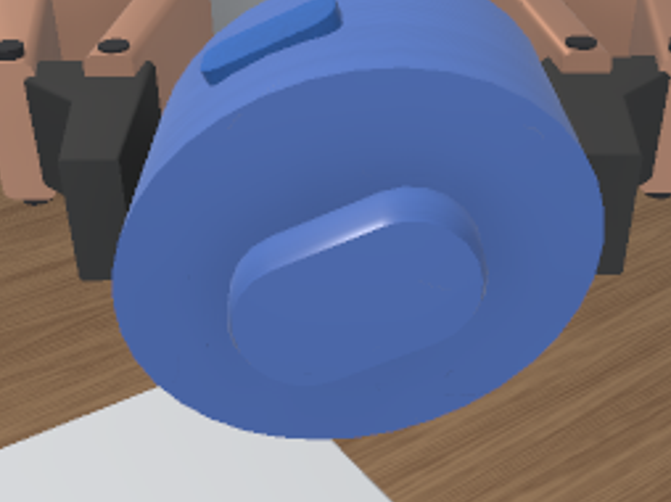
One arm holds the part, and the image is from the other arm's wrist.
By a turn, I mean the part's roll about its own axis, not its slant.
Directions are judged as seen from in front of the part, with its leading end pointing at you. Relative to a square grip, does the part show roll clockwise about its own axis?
no

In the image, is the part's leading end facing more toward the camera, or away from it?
toward
